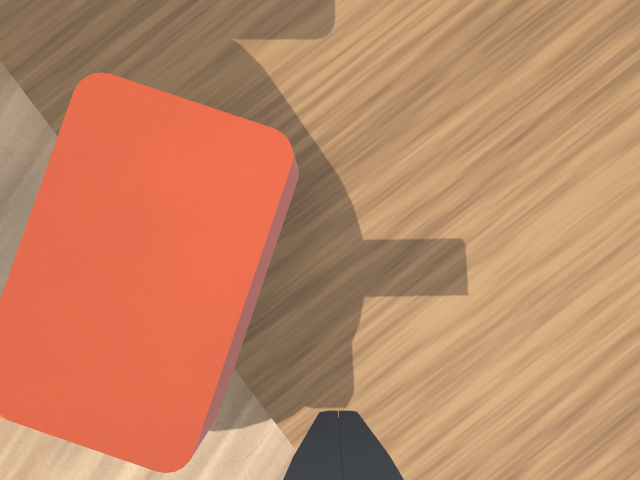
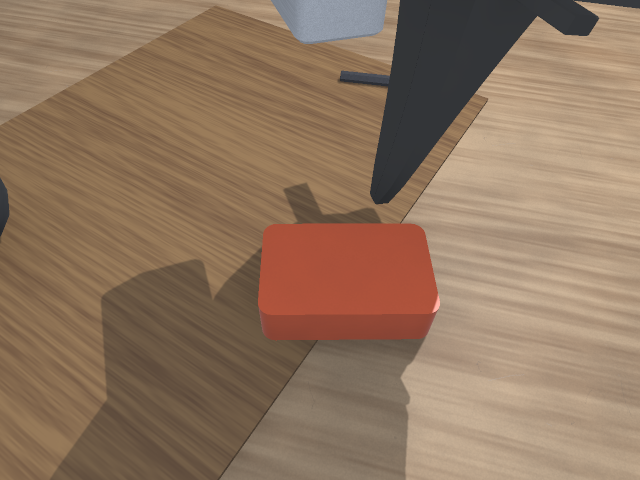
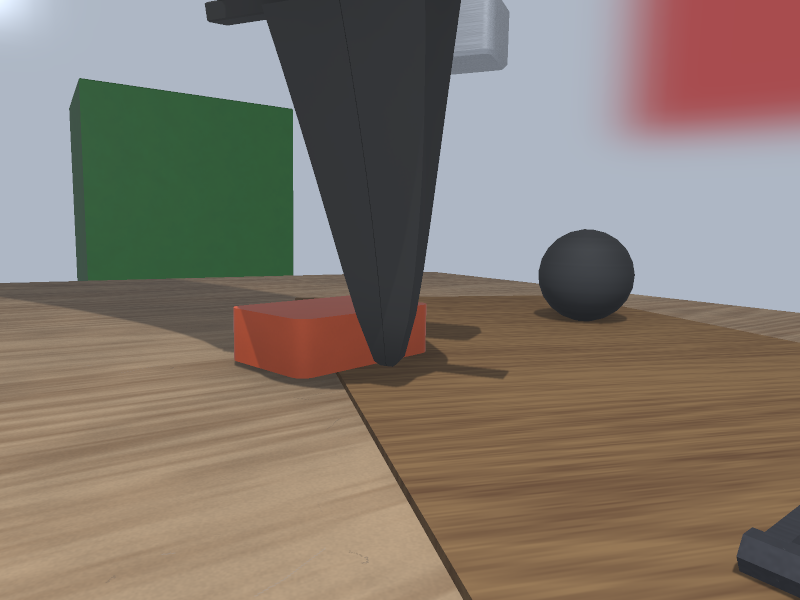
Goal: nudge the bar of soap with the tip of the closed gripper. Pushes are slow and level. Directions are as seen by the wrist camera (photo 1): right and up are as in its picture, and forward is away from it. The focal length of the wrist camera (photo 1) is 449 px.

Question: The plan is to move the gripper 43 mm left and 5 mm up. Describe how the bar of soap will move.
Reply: It slides, and turns clockwise by about 20° (seen from above).

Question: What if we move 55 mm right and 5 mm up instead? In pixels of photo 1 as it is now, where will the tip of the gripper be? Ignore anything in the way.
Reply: (564, 399)

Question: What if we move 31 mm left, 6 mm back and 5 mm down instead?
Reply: (205, 454)
